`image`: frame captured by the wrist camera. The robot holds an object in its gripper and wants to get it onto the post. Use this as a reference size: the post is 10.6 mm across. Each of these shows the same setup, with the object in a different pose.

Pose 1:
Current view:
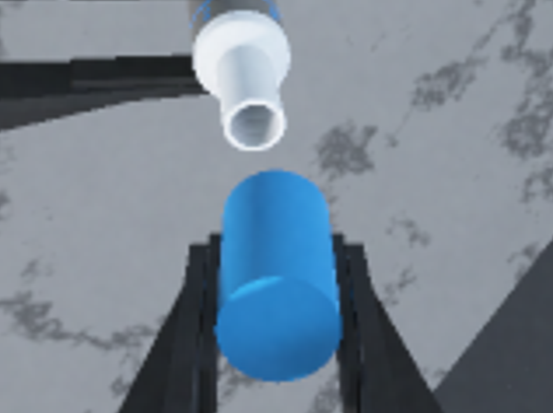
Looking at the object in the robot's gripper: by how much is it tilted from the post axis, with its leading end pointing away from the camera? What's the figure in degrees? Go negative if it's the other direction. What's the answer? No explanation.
9.0

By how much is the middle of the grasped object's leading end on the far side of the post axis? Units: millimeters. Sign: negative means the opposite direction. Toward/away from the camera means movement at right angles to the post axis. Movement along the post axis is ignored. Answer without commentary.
-4.8
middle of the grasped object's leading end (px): (275, 216)

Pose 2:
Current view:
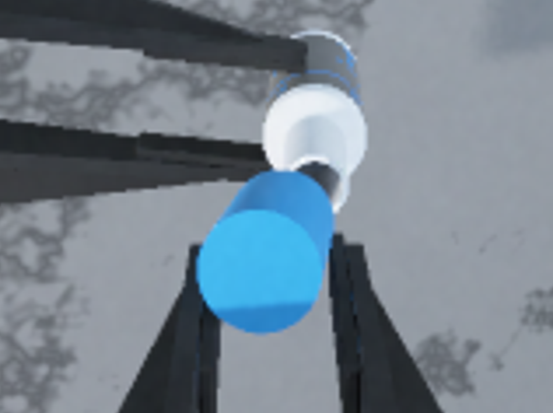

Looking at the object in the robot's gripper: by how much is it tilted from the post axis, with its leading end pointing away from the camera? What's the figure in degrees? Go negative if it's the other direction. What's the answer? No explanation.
11.0

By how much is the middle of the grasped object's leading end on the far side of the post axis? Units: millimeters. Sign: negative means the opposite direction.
0.1
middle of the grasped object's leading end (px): (282, 220)

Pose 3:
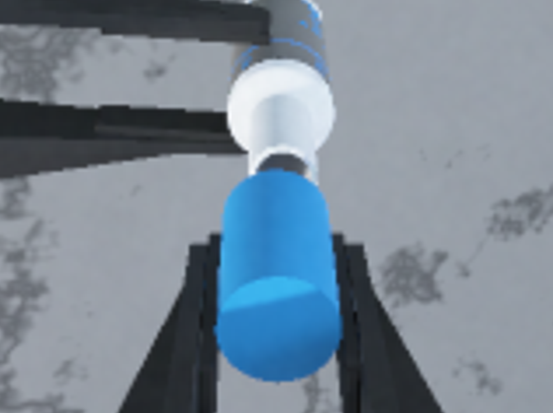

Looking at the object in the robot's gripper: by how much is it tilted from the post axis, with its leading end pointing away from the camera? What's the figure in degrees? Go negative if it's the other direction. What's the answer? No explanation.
0.3

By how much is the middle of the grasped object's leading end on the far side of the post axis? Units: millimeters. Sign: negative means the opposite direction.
1.0
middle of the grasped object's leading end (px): (275, 216)

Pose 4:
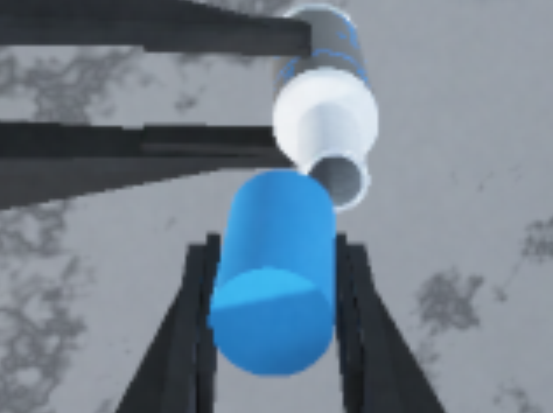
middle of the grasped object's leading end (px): (282, 216)

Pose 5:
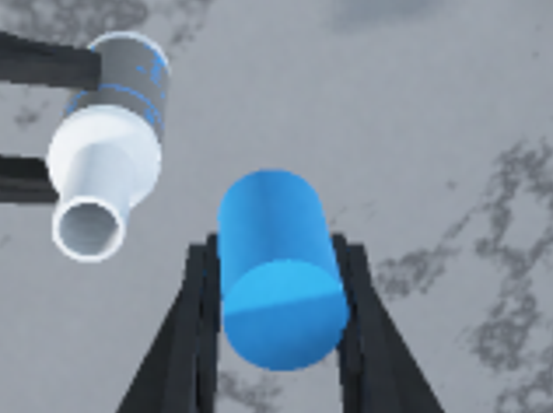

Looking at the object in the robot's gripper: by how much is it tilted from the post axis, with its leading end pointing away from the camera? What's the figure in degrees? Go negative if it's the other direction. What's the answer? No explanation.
2.0

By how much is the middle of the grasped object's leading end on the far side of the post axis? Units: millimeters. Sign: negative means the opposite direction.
-3.8
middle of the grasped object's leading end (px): (270, 216)

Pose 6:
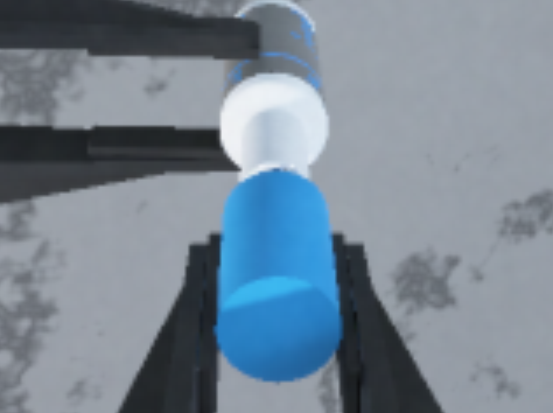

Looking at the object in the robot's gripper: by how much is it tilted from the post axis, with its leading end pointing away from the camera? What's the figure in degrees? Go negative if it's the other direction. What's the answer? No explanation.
0.0

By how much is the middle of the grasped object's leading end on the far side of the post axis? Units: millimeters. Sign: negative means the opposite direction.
0.0
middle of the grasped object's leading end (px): (275, 216)

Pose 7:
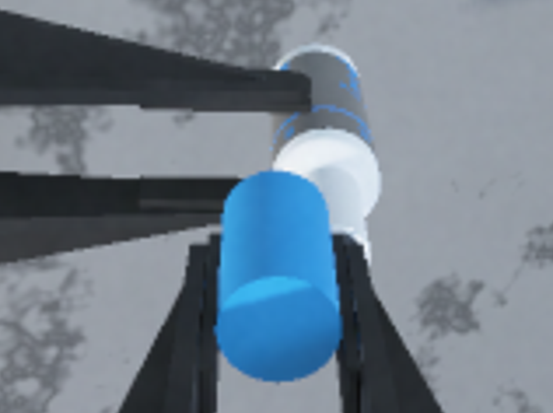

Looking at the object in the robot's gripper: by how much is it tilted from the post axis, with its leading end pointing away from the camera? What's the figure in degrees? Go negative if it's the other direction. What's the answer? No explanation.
0.0

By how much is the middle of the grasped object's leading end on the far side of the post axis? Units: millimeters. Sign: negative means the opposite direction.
-9.5
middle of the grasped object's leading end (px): (275, 216)

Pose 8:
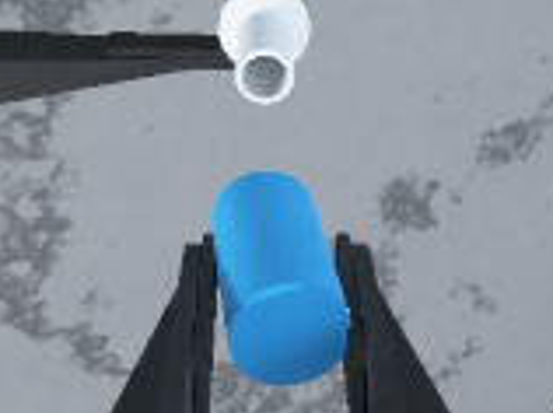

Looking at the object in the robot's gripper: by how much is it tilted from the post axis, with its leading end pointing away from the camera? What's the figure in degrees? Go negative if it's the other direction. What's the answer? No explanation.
-0.1

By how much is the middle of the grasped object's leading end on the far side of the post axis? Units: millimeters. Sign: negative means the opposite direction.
1.6
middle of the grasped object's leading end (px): (263, 216)
